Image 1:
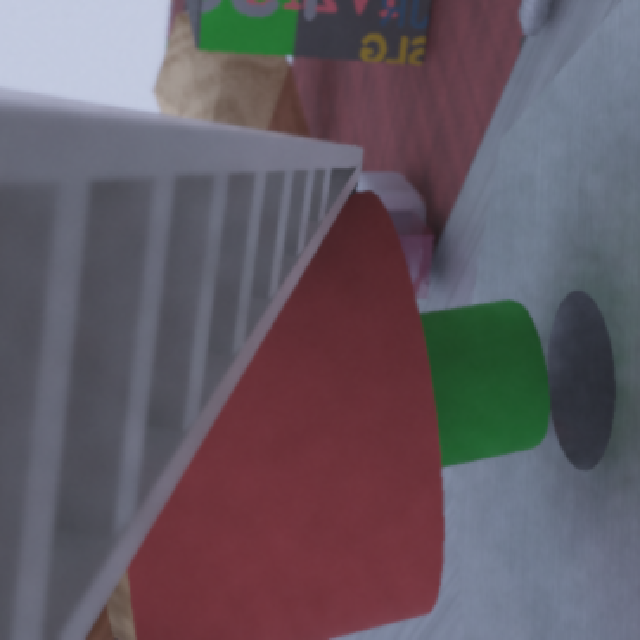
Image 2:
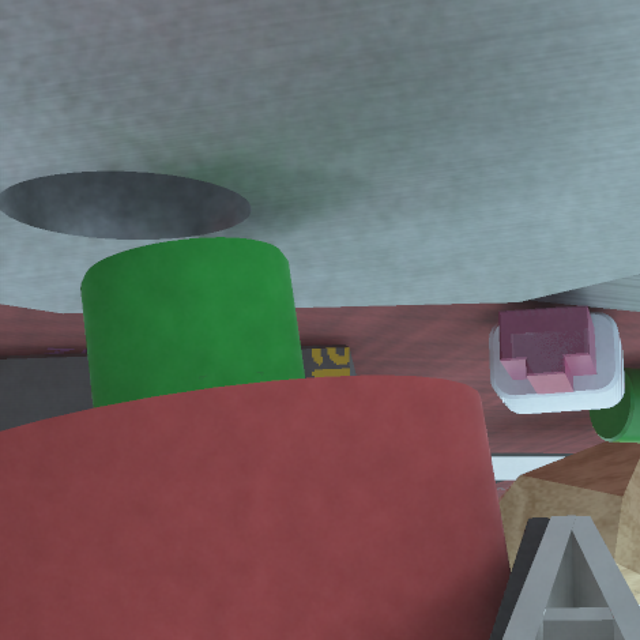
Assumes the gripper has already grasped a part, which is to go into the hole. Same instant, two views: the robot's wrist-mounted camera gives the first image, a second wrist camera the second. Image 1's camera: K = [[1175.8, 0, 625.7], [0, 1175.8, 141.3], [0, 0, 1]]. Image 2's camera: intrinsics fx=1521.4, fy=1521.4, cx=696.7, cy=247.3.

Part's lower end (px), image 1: (525, 372)
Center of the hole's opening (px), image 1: (579, 379)
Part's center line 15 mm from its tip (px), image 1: (371, 400)
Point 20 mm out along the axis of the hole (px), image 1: (363, 391)
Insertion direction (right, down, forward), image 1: [0.91, 0.03, 0.42]
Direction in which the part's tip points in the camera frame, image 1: [0.92, -0.10, 0.39]
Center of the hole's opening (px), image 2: (127, 207)
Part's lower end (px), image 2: (185, 267)
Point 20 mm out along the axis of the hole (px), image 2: (119, 499)
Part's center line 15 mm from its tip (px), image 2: (211, 470)
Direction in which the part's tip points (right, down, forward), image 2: [-0.20, -0.95, 0.24]
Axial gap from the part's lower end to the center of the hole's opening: 0.27 cm
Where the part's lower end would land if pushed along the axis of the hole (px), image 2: (186, 231)
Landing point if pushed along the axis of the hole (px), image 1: (552, 371)

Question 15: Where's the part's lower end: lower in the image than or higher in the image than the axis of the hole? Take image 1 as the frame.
Higher

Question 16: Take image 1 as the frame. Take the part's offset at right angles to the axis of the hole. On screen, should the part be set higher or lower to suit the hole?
lower

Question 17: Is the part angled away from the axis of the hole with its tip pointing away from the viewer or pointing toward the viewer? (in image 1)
Toward

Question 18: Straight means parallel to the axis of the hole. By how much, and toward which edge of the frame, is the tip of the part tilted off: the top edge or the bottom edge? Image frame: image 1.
7° toward the top edge

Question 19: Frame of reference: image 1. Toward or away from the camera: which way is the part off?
Away from the camera

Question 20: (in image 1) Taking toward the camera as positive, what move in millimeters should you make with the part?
6.8 mm

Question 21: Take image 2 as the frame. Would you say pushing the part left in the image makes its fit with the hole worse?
No

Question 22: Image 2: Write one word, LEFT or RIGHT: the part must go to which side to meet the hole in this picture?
LEFT
